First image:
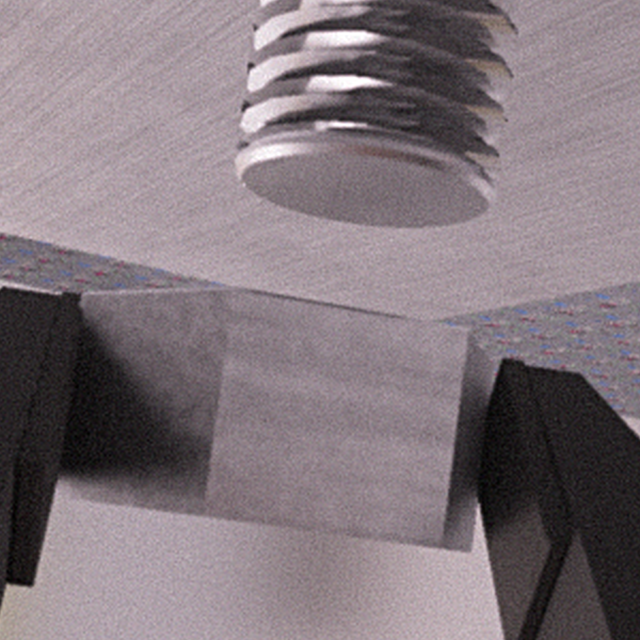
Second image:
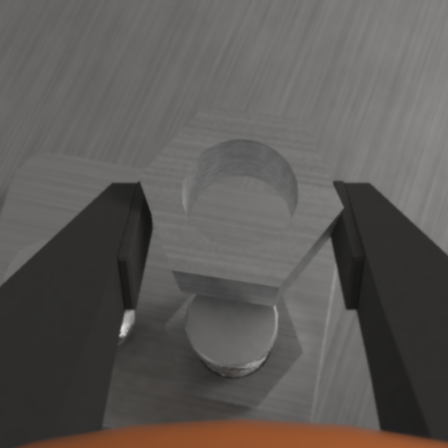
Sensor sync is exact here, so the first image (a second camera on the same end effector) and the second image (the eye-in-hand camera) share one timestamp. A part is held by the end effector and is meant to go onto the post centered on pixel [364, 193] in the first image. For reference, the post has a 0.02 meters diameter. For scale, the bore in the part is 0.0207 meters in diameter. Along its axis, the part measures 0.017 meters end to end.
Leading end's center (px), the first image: [296, 328]
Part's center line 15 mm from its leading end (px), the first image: [273, 502]
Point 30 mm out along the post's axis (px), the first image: [310, 603]
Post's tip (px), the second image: [231, 319]
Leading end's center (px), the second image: [240, 222]
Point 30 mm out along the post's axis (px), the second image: [228, 293]
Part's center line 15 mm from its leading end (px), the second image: [240, 195]
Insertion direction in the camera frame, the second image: [0.00, 0.28, 0.96]
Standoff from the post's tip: 0.0073 m
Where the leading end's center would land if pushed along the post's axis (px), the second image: [240, 232]
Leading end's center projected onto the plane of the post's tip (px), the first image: [307, 245]
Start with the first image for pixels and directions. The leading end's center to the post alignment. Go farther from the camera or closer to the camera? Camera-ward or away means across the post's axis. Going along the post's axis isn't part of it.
Closer
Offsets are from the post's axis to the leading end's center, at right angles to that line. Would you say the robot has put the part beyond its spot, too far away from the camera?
Yes
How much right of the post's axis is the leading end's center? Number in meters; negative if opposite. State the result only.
-0.0039
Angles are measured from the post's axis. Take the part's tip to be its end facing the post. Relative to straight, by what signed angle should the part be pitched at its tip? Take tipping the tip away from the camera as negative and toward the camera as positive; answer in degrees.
-2.2°
